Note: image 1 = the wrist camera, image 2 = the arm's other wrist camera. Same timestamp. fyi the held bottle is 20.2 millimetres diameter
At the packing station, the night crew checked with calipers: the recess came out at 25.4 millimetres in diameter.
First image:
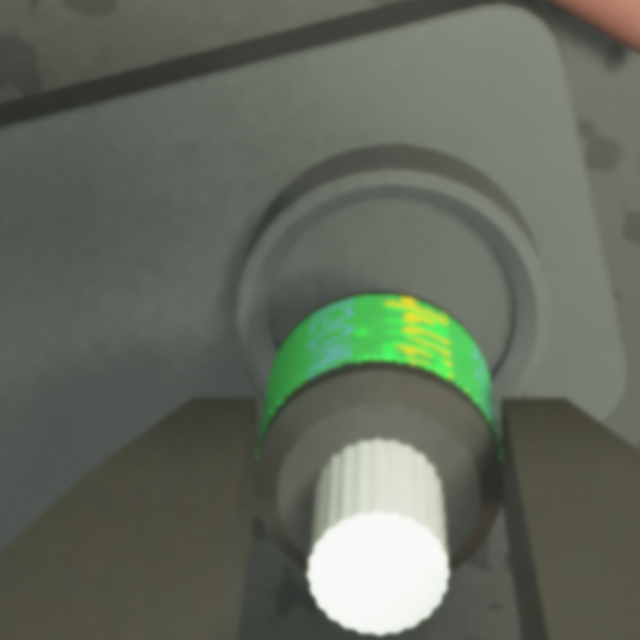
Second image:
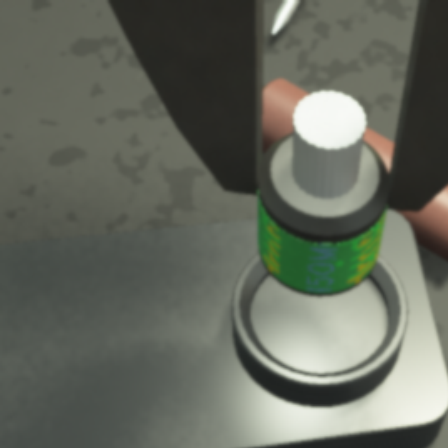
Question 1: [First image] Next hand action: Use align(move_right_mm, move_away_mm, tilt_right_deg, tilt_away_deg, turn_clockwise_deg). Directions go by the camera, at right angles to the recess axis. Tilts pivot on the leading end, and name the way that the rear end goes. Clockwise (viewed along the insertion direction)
align(1.4, 0.7, 0, 0, 0)
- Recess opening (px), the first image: (393, 323)
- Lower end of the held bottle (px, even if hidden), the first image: (379, 385)
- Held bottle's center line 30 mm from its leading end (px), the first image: (378, 547)
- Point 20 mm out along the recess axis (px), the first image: (394, 405)
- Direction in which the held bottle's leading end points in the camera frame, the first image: [0.00, -0.40, 0.92]
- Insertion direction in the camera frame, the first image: [0.00, -0.40, 0.92]
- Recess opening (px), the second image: (320, 305)
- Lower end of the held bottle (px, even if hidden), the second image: (318, 251)
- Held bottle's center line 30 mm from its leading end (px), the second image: (328, 137)
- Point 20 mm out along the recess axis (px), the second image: (327, 245)
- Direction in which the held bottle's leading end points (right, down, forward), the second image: [-0.12, 0.43, 0.90]
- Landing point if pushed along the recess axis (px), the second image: (313, 301)
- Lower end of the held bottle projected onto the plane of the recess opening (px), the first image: (379, 317)

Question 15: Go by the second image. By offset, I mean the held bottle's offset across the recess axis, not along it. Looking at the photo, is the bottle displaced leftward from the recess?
Yes
